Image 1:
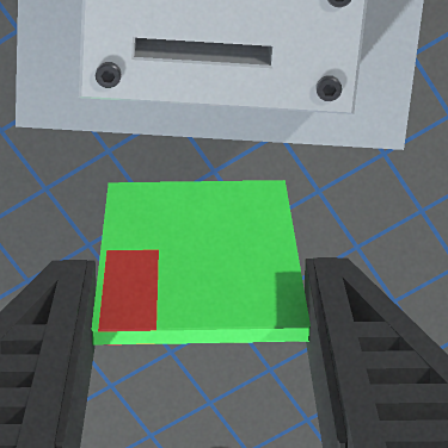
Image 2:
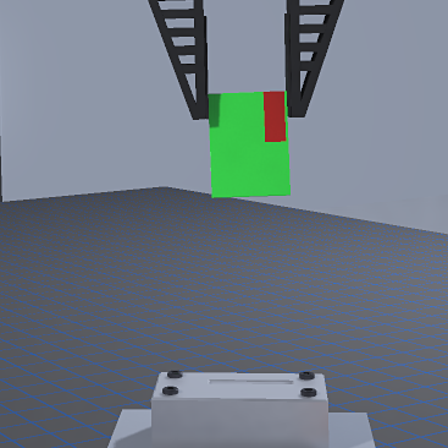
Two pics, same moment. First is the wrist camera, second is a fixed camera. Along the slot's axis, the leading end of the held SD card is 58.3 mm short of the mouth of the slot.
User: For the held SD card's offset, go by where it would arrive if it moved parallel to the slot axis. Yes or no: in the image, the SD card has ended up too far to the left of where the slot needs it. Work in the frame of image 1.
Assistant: Yes
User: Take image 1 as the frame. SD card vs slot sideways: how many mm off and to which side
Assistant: 1.1 mm, left
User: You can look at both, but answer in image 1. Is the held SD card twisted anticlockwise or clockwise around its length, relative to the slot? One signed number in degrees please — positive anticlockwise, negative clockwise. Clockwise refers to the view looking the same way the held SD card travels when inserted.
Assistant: 4
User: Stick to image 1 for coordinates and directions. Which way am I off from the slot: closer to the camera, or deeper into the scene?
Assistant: Closer to the camera.
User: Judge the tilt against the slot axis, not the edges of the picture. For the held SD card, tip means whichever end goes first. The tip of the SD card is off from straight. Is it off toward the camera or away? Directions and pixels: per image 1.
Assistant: toward
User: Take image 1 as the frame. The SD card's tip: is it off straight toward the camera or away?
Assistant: Toward, by 3°.
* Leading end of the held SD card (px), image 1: (196, 187)
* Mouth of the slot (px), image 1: (203, 52)
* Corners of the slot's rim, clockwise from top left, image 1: (134, 38), (273, 47), (271, 66), (133, 57)
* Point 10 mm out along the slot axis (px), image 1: (203, 71)
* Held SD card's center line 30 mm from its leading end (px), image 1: (201, 325)
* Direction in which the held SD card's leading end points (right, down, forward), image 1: [-0.03, -0.35, 0.94]
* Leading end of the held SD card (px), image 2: (251, 196)
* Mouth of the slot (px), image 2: (250, 381)
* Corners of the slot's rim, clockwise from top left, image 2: (209, 379), (292, 380), (292, 384), (209, 383)
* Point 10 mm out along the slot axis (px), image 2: (250, 350)
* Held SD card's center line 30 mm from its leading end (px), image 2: (247, 98)
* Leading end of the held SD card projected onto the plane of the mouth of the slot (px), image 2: (254, 383)
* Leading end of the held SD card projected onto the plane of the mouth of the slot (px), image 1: (197, 42)
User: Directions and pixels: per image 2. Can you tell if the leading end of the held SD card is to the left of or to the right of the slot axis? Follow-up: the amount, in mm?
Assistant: Right, 1.2 mm
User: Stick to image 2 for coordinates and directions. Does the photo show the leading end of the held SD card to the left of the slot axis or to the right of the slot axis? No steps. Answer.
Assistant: Right
